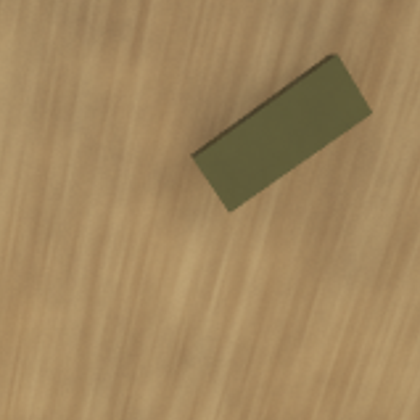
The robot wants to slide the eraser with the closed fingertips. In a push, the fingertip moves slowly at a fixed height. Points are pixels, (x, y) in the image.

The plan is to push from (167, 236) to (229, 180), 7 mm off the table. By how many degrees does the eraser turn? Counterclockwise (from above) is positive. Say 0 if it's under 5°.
0
